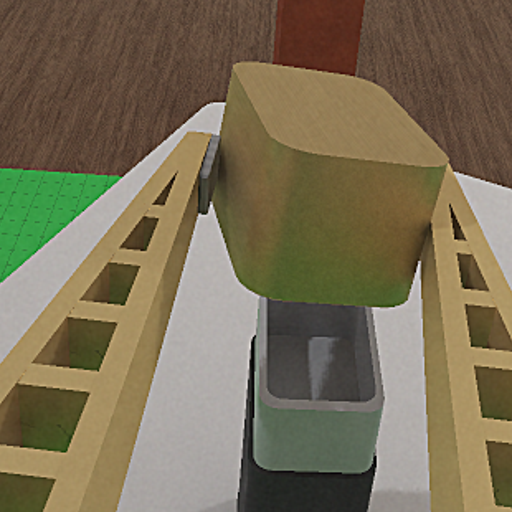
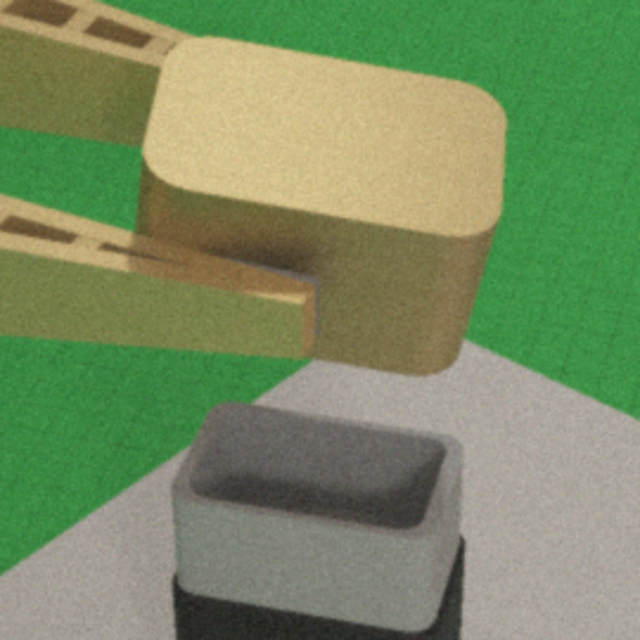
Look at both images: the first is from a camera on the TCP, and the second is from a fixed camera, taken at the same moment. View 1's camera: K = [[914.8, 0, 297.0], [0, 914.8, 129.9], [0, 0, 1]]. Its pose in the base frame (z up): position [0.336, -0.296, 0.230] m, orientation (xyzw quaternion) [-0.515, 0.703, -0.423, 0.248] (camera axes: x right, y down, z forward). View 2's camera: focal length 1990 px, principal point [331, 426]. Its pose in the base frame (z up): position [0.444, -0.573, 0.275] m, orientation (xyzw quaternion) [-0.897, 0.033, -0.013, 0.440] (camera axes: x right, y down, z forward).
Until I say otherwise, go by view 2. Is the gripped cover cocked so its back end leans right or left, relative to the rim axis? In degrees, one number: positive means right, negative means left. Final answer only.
9

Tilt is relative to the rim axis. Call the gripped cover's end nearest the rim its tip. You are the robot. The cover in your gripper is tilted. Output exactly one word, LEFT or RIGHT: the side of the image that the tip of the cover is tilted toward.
LEFT

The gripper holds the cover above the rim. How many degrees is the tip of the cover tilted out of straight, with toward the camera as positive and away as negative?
-11°
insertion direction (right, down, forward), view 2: [0.01, 0.79, 0.61]
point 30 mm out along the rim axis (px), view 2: [317, 287]
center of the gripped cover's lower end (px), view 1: [301, 238]
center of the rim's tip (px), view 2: [319, 467]
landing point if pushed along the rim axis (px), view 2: [304, 437]
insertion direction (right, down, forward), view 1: [-0.09, 0.85, 0.52]

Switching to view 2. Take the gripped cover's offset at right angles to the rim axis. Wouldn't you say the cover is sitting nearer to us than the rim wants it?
No

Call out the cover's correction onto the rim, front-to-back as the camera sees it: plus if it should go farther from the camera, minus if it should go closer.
-7 mm

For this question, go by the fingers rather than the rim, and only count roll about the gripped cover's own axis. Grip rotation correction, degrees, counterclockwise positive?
-17°

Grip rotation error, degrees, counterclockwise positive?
+17°

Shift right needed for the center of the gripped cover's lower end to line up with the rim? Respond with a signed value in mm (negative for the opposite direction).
2

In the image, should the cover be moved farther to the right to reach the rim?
Yes

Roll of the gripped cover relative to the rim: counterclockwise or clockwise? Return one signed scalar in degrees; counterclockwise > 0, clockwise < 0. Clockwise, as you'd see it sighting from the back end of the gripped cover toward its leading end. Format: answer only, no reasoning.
10

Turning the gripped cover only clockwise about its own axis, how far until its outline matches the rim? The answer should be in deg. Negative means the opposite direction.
10
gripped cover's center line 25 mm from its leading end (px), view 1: [333, 109]
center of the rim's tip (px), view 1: [318, 336]
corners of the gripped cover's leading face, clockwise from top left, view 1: [203, 178], [345, 193], [420, 311], [242, 299]
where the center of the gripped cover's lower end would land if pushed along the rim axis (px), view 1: [289, 348]
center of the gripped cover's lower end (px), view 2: [301, 277]

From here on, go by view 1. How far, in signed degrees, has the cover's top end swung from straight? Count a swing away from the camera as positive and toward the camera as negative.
+12°

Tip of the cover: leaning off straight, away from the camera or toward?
Toward

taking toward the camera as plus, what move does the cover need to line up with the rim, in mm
-4 mm
